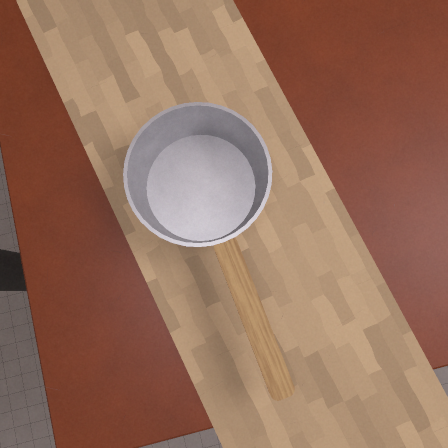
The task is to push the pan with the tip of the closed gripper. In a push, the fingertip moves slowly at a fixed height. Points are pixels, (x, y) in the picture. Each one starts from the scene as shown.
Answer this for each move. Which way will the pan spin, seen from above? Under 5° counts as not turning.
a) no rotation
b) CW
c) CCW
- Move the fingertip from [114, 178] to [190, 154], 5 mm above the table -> b
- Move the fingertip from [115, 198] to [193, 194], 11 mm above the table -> a
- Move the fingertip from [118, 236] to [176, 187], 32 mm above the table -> b
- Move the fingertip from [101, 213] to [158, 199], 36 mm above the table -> a
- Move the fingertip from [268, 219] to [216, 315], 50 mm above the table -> b
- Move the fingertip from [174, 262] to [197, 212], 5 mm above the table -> a
